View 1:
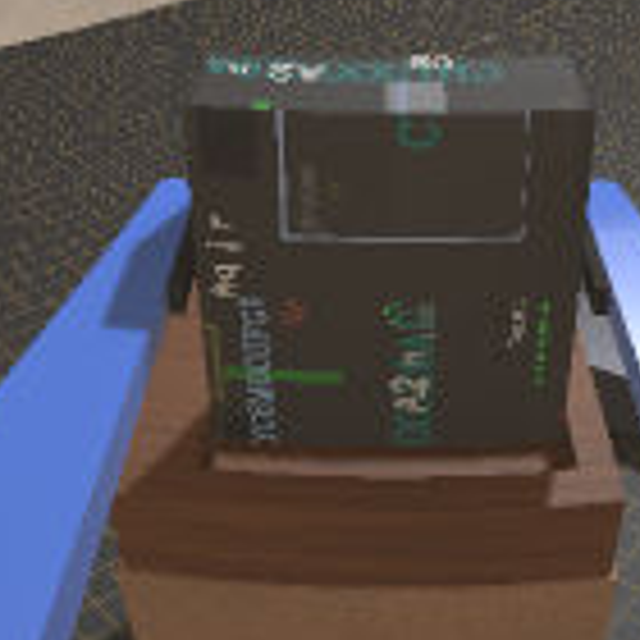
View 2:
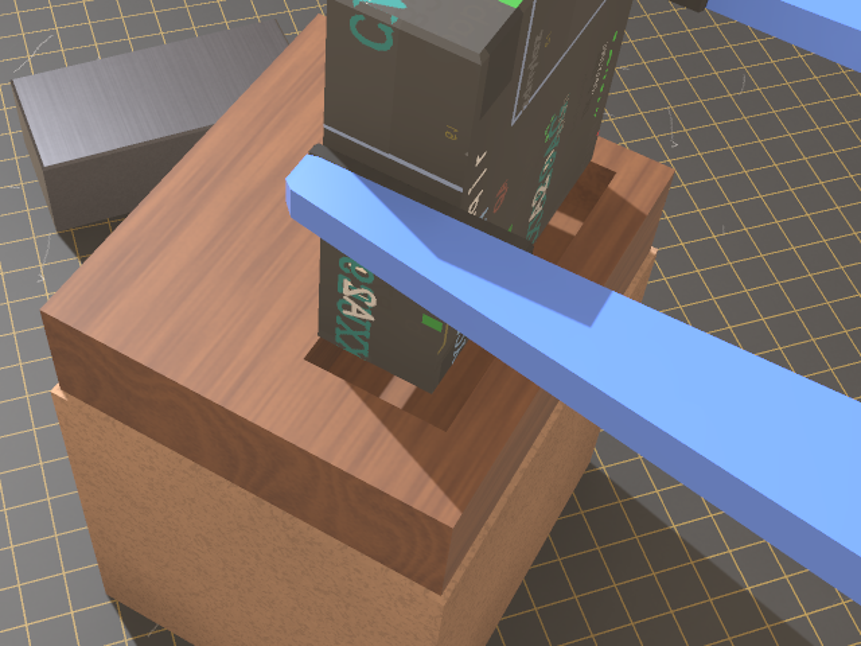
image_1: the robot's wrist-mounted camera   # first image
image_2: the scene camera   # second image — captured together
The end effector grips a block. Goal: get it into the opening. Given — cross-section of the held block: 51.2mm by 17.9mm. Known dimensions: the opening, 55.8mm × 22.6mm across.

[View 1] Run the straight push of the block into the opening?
Yes. It's lined up and straight, so guide it straight in.
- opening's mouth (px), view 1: (388, 427)
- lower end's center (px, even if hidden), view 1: (387, 411)
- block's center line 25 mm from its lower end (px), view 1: (388, 294)
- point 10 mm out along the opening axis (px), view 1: (387, 384)
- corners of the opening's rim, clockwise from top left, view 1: (217, 376), (558, 377), (579, 468), (197, 467)
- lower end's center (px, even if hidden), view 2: (462, 244)
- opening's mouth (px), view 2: (469, 260)
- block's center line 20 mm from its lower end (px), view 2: (477, 150)
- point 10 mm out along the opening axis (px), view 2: (476, 215)
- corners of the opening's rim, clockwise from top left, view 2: (489, 116), (616, 172), (446, 432), (303, 359)
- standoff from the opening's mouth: 3 mm
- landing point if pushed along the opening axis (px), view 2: (461, 256)
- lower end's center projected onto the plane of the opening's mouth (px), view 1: (387, 421)

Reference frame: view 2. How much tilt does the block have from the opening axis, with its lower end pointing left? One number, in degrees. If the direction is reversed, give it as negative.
1
